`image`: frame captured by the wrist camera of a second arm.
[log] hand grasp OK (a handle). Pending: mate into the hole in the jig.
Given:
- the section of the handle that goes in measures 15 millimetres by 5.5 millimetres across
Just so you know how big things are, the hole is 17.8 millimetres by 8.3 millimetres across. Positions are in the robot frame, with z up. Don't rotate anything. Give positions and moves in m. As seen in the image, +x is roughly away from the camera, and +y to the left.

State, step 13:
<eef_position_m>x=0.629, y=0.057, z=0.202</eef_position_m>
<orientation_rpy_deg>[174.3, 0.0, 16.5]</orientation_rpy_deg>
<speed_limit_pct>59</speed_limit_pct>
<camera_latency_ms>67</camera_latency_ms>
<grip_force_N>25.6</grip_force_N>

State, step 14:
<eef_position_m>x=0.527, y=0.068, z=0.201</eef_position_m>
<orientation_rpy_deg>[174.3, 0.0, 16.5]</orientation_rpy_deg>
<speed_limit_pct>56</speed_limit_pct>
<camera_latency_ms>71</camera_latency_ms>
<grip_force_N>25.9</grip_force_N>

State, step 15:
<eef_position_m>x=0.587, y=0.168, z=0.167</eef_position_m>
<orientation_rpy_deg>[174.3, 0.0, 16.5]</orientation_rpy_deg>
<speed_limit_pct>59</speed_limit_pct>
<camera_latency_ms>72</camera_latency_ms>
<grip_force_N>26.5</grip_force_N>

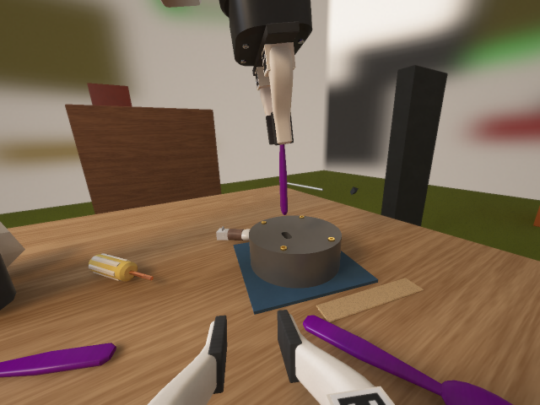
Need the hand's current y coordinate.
0.168 m
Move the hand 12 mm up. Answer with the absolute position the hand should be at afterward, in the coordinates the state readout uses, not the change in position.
x=0.587, y=0.168, z=0.179
